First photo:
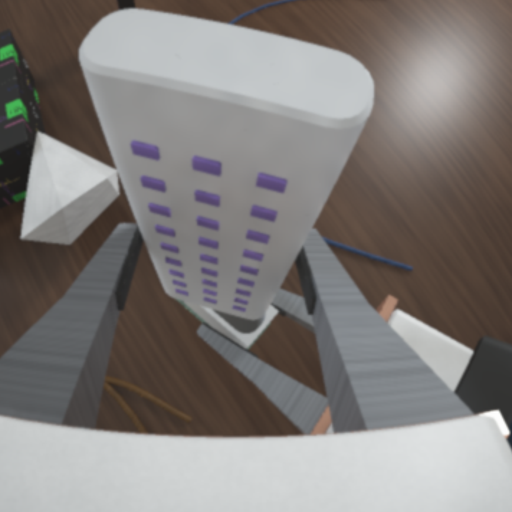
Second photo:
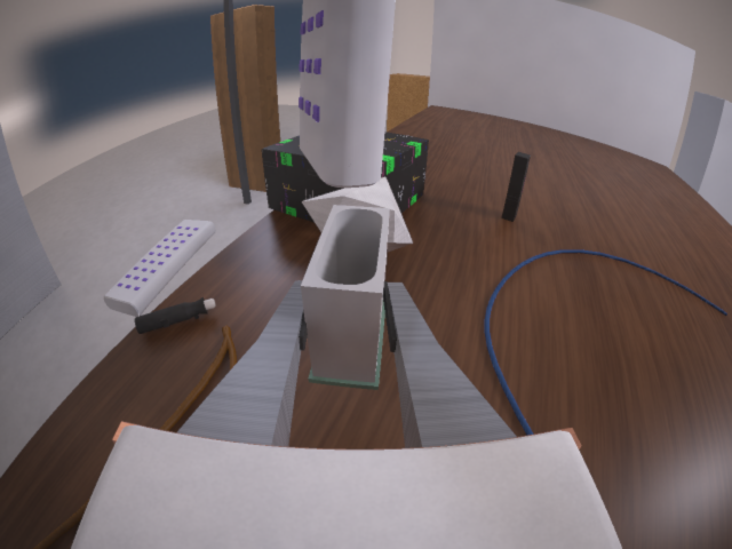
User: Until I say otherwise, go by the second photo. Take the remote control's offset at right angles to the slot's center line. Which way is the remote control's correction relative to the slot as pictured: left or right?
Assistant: Right
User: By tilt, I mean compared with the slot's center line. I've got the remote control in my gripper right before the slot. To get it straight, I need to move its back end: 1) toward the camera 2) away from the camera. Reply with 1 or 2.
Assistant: 1
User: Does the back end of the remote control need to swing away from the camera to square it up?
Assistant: No
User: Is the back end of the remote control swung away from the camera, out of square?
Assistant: Yes
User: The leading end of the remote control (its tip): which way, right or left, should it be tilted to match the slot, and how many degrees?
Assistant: Right, 2°
